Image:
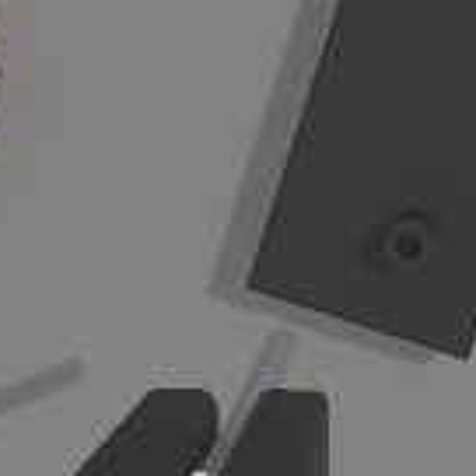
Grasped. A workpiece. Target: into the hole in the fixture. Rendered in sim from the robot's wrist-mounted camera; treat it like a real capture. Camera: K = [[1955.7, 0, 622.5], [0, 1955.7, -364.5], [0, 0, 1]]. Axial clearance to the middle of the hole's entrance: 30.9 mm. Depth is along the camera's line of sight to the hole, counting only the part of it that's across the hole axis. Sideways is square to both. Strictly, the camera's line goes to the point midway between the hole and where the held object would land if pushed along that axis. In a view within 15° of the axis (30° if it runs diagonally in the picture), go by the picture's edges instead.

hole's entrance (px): (409, 245)
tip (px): (283, 341)
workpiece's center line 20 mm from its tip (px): (264, 382)
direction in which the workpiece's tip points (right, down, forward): [-0.07, 0.13, 0.99]
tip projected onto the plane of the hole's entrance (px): (323, 257)
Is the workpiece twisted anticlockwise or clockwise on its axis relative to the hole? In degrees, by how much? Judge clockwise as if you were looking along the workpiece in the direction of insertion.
Can't tell exactly from this view: probably between 1 degree clockwise and 29 degrees anticlockwise. I'd look again from closer, or from another side.
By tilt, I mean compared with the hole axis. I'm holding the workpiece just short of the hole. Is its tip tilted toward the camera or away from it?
Away from the camera.
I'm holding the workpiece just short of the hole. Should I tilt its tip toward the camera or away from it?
Toward the camera.
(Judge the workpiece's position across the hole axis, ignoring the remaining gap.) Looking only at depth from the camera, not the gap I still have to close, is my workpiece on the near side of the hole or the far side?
It's on the far side.
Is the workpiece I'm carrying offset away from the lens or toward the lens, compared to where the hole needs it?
It's offset away from the lens.
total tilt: 9 degrees
